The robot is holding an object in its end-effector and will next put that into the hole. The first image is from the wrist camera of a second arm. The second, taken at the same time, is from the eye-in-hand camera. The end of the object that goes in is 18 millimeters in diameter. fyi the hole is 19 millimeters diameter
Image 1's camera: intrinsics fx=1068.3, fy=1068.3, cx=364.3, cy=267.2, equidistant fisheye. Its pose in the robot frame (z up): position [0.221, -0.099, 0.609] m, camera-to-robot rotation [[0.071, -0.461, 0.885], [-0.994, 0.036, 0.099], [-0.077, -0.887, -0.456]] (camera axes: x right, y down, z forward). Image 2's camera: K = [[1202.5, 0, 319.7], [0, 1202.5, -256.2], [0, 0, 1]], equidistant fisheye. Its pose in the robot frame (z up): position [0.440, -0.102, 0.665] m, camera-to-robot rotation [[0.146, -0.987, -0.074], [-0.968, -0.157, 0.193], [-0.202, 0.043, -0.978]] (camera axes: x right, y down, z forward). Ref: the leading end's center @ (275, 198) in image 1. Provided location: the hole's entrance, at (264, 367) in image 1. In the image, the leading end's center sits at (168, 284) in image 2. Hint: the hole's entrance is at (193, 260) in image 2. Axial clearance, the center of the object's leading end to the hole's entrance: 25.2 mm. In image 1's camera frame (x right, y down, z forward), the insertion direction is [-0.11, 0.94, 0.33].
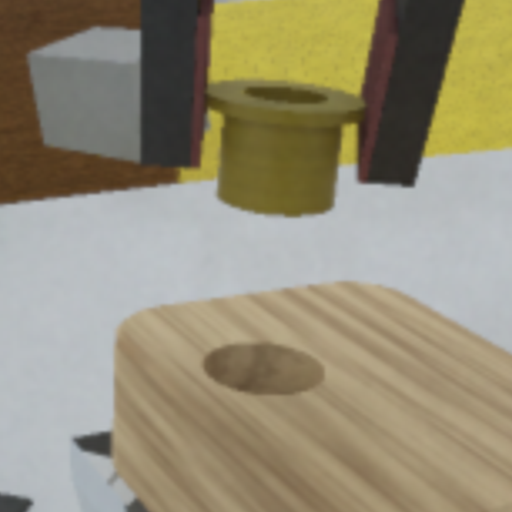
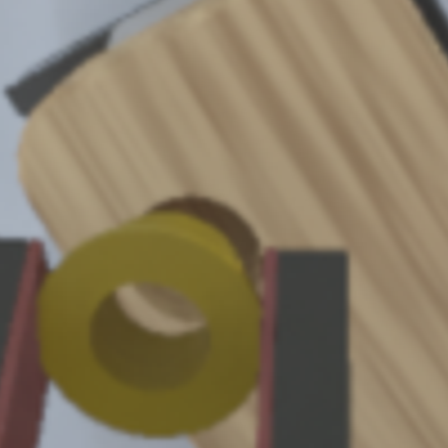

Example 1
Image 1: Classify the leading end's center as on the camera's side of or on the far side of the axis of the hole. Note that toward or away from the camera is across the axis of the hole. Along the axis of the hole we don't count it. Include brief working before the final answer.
Image 1: leading end at (275, 198), hole at (264, 367)
Image 2: leading end at (168, 284), hole at (193, 260)
Let g be the gap along the axis, d the offset away from image 1's camera, and s the offset to the right in image 1
s ≈ -0.6 mm
In image 1 it looks 25.5 mm out along the axis: 0.91 g + 0.42 d = 25.5
In image 2 it looks 3.6 mm out along the axis: 0.36 g - 0.91 d - 0.23 s = 3.6
Solving: g = 25.2 mm, d = 6.2 mm
Answer: far side
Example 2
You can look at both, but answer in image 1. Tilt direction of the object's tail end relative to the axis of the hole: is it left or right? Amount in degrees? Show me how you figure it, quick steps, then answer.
Leading end at (275, 198)
10 mm back along its center line: (281, 134)
If it were straight, that would be at (281, 134)
The difference has a component of 0.0 px right
At about 6.73 px/mm, that's 0.0 / 6.73 = 0.0 mm
Its tail end leans asin(0.0 / 10) = 0° that way
Answer: 0°
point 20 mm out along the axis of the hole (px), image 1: (275, 244)
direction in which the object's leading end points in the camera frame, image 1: [-0.11, 0.94, 0.33]
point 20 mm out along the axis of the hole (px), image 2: (177, 315)
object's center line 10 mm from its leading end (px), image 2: (156, 316)
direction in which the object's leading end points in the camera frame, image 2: [0.00, 0.08, 1.00]
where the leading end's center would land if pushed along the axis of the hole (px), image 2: (190, 218)
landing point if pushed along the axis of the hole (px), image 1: (261, 351)
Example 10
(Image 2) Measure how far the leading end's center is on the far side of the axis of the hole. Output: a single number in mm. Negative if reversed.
-5.8
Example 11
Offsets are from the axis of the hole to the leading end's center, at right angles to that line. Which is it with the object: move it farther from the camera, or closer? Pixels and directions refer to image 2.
Move it farther from the camera, 5.8 mm.
